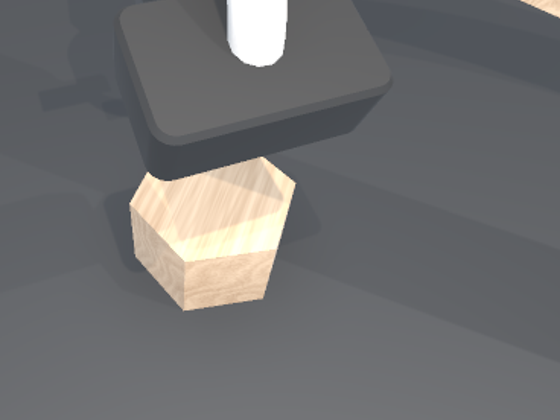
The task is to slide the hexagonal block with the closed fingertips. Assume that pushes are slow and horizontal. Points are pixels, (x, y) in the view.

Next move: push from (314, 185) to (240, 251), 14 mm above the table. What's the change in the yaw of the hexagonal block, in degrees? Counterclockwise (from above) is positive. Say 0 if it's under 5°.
-31
